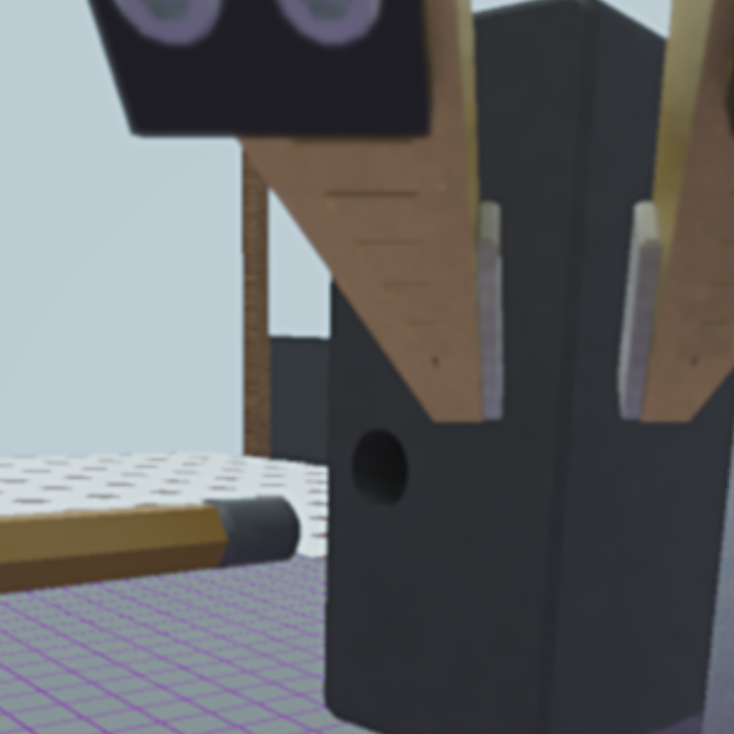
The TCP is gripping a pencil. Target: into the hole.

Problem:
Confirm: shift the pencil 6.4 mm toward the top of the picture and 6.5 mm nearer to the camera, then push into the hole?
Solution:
Yes. It's already straight, so go ahead.
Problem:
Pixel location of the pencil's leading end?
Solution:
(286, 528)
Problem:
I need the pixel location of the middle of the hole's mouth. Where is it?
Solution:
(379, 469)
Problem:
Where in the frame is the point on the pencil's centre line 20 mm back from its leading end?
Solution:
(135, 542)
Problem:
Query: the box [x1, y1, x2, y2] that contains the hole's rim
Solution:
[351, 428, 408, 509]
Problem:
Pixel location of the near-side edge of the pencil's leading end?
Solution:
(302, 527)
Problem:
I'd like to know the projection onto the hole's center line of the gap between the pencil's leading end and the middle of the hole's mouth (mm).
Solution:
10.1
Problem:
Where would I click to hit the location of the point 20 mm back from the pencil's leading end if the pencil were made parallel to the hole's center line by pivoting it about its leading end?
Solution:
(135, 542)
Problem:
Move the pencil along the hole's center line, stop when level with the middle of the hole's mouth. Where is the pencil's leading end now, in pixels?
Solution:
(348, 522)
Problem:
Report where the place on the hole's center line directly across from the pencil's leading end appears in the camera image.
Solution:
(316, 471)
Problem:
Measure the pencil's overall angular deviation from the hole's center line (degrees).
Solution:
0
